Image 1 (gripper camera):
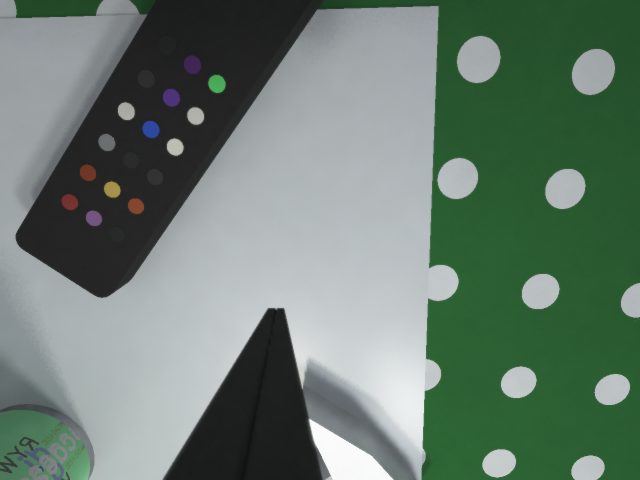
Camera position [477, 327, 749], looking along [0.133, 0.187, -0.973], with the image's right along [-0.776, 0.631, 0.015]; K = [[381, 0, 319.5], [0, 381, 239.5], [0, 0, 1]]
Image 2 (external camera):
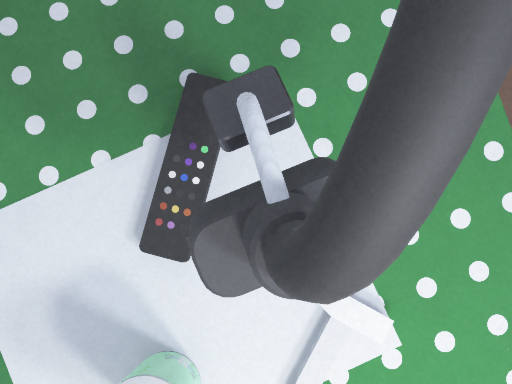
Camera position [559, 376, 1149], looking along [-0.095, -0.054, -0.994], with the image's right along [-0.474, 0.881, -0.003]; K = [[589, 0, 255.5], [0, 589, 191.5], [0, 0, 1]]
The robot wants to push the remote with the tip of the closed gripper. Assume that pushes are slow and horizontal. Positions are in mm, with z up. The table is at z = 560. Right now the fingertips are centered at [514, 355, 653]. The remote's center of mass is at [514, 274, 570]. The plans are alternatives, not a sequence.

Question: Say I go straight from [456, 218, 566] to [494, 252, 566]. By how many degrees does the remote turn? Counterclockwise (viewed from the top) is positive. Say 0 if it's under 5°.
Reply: -11

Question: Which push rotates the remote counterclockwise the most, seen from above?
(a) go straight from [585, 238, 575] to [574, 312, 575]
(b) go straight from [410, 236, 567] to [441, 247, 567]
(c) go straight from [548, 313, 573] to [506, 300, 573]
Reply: (a)

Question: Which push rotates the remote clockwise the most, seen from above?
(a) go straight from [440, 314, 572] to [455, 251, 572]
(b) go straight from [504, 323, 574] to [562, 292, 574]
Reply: (b)

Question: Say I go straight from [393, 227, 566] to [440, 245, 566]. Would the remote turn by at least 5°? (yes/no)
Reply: no

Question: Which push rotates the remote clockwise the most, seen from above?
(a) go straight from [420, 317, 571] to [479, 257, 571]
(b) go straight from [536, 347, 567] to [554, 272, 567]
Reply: (b)
